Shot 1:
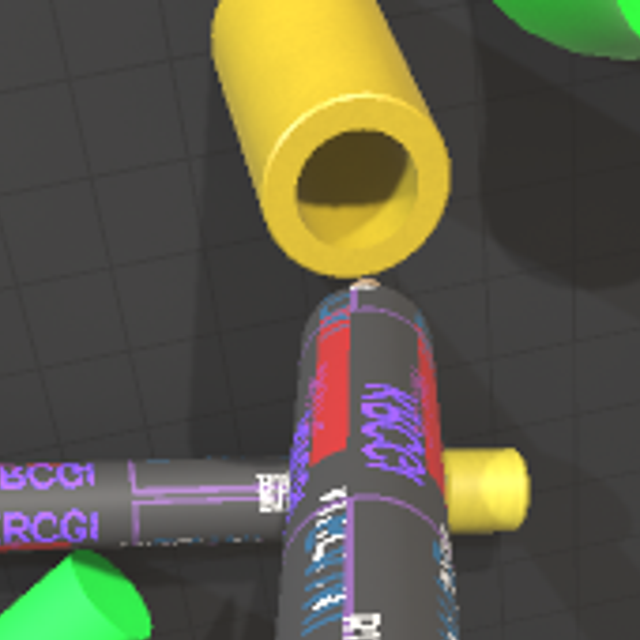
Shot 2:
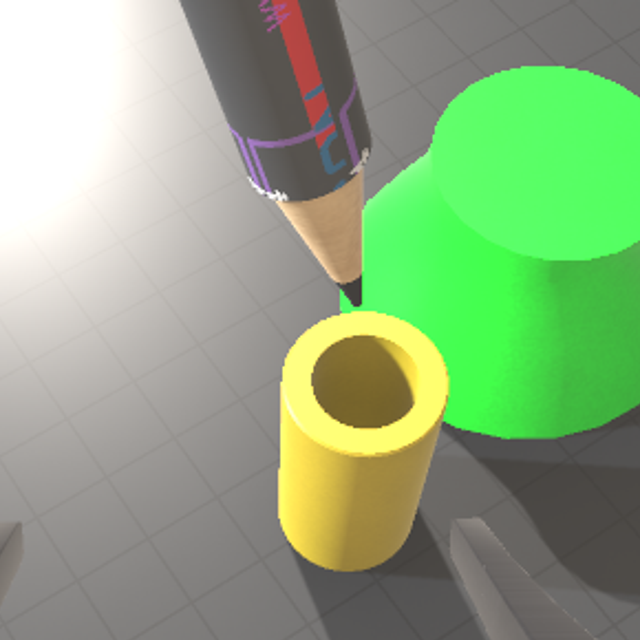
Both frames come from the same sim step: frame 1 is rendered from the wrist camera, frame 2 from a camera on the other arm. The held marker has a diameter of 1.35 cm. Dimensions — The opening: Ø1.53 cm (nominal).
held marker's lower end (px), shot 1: (366,280)
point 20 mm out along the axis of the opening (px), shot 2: (378,297)
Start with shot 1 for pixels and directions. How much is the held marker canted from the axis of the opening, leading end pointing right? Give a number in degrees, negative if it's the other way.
6
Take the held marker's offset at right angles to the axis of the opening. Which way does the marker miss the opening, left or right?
left
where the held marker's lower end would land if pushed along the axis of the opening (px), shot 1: (333,192)
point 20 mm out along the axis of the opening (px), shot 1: (391,275)
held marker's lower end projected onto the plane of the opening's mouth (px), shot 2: (346,389)
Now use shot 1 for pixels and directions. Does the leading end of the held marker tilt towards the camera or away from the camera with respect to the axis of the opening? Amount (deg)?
17° away
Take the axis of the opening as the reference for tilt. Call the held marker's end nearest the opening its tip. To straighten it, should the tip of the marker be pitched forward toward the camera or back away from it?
The tip should be pitched forward toward the camera.
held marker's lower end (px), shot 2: (357,303)
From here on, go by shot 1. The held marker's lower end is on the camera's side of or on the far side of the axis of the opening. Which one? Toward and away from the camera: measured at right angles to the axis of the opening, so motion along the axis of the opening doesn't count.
camera's side
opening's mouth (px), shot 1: (357,190)
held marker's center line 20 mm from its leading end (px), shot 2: (318,183)
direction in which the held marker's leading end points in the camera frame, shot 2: [0.29, 0.49, 0.82]
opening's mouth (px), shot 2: (365,381)
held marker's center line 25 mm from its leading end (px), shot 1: (366,353)
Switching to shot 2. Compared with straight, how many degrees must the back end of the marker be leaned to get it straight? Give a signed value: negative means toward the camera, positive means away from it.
-4°
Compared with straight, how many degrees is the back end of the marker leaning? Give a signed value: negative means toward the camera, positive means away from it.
+4°
